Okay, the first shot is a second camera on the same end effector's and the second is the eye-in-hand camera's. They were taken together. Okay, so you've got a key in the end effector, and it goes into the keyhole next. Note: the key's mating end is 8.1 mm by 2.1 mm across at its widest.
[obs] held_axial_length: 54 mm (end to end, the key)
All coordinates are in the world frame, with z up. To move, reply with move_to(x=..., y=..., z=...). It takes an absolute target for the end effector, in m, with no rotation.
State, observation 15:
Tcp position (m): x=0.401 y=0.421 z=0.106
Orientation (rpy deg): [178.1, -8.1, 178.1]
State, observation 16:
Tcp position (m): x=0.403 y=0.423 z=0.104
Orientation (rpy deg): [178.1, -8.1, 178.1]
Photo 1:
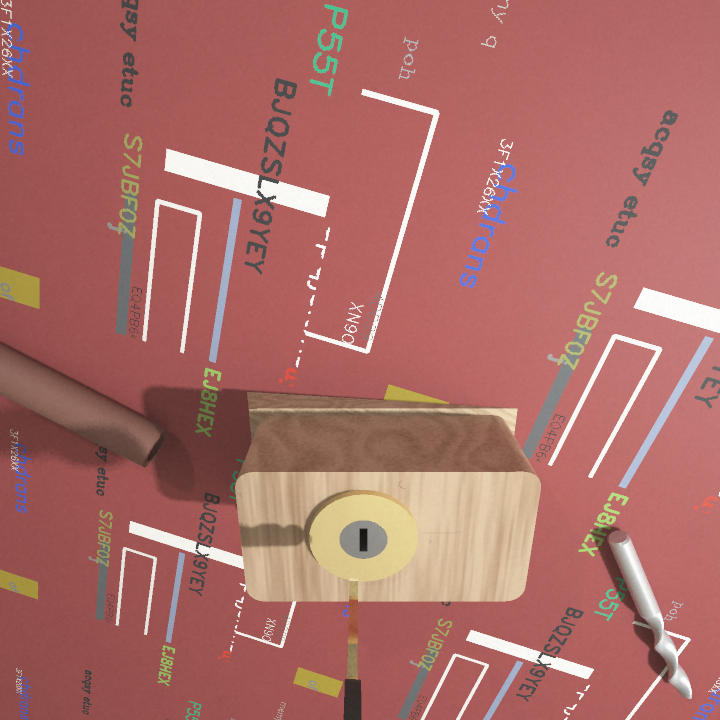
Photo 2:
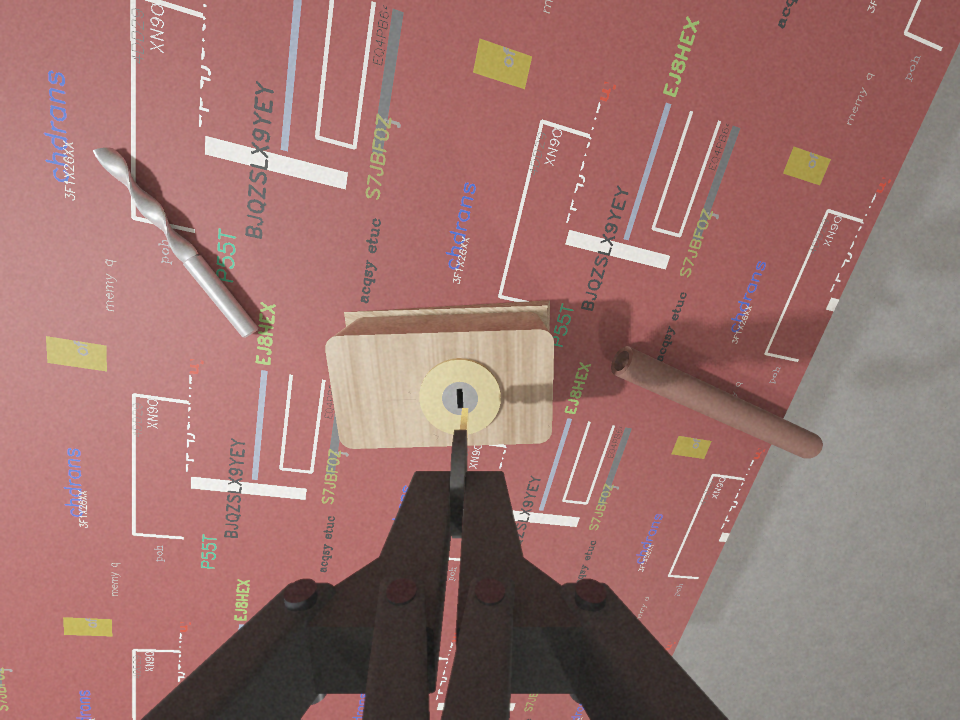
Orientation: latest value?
[178.1, -8.1, 178.1]

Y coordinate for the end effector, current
0.423

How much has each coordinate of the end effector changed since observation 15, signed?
x=0.002 y=0.002 z=-0.002

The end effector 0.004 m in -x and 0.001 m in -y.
move_to(x=0.399, y=0.422, z=0.104)
